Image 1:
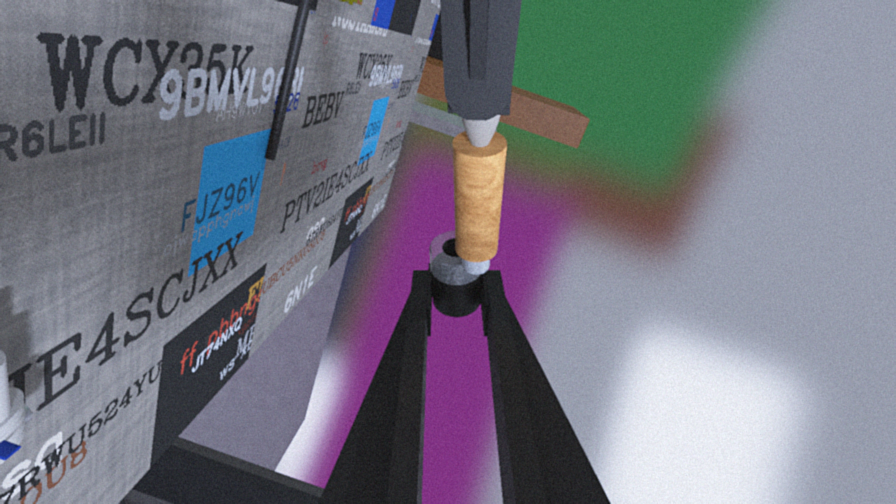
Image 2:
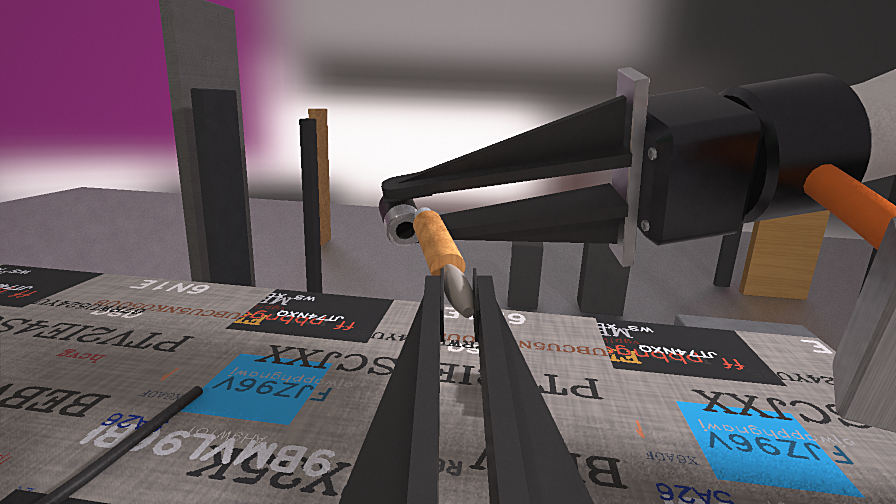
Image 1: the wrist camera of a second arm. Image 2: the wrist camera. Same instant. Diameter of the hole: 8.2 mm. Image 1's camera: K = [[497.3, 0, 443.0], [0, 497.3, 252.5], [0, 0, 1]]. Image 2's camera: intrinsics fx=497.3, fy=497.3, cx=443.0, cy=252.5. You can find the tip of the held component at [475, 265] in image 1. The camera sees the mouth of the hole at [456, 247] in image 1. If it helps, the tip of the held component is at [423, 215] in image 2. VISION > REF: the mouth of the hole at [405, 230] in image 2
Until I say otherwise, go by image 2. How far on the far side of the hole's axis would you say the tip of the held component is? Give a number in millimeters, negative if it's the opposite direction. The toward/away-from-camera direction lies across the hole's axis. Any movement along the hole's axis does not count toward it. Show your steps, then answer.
Image 2: tip at [423, 215], hole at [405, 230]
Image 1: tip at [475, 265], hole at [456, 247]
Let g be the gap along the axis, d the offset away from image 2's camera, and s the offset to the right in image 2
s ≈ 9.4 mm
In image 2 it looks -3.4 mm out along the axis: 0.52 g + 0.85 d - 0.04 s = -3.4
In image 1 it looks -5.4 mm out along the axis: 0.73 g - 0.13 d - 0.67 s = -5.4
Solving: g = 0.5 mm, d = -3.9 mm
=> -3.9
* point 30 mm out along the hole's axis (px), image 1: [455, 164]
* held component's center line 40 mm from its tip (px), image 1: [479, 146]
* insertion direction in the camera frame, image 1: [0.02, 0.72, 0.69]
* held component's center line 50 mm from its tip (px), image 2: [454, 283]
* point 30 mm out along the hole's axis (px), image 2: [420, 269]
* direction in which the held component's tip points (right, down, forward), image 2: [-0.25, -0.53, 0.81]
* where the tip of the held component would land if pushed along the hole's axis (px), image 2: [423, 214]
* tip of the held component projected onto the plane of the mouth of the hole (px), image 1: [475, 266]
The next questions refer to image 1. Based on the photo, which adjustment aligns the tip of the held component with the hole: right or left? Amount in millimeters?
left, 5.9 mm
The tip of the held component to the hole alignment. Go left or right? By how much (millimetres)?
left, 5.9 mm
